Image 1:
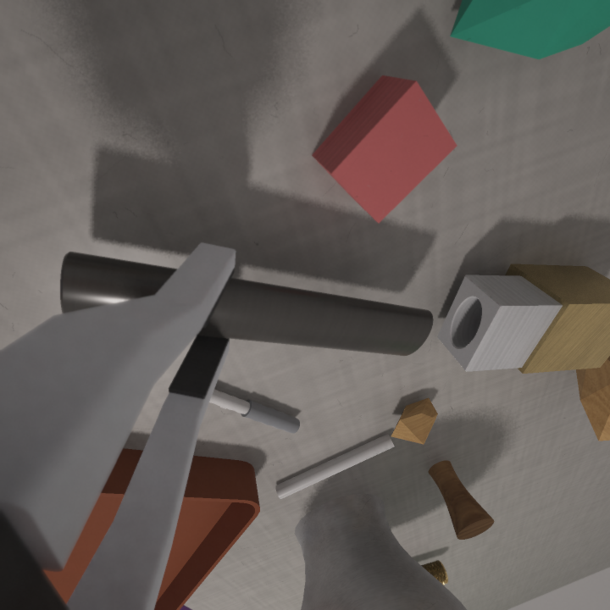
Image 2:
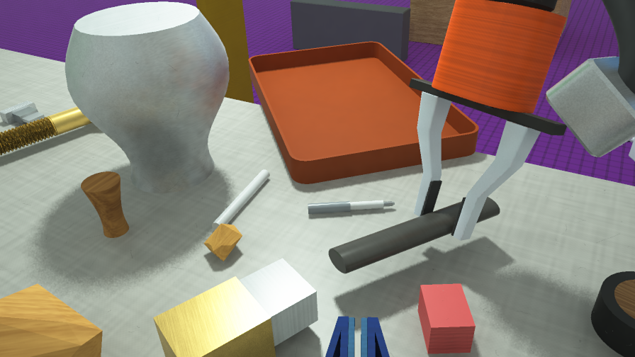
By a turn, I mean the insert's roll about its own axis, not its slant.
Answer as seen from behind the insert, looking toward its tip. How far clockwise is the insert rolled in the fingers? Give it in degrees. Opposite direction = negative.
11
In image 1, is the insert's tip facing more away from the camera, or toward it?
Away
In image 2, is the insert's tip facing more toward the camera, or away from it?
Toward
